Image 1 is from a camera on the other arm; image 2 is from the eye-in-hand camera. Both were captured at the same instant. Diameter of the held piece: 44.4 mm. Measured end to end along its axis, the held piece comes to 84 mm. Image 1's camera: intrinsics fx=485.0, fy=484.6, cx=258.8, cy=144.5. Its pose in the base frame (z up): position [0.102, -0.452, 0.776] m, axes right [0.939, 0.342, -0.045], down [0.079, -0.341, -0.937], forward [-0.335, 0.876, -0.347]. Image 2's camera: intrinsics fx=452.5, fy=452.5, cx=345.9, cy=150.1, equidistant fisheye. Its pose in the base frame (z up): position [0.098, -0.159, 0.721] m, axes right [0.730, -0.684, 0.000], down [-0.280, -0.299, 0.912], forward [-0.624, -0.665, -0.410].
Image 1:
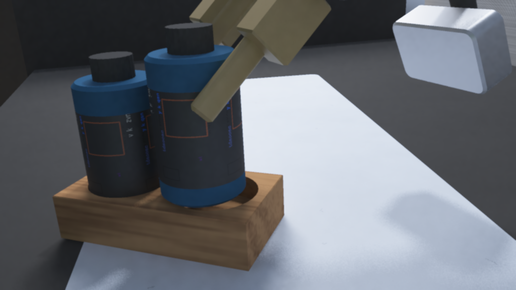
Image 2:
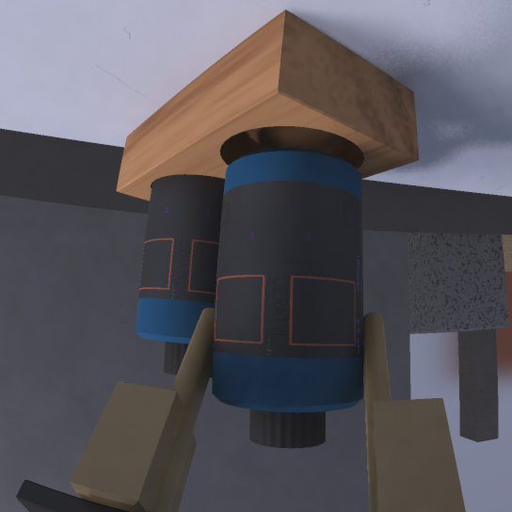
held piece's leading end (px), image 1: [204, 189]
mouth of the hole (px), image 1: [215, 190]
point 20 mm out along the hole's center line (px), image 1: [212, 155]
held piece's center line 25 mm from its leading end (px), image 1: [199, 145]
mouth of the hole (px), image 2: [291, 159]
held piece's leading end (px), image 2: [293, 173]
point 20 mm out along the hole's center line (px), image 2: [288, 220]
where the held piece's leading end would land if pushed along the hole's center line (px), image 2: [294, 166]
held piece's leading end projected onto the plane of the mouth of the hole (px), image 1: [204, 193]
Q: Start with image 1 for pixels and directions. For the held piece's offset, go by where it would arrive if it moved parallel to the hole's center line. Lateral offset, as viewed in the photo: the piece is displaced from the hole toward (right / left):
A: Left
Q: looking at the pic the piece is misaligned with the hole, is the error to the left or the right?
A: to the left
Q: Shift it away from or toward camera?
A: Away
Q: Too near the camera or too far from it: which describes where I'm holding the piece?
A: Too near the camera.
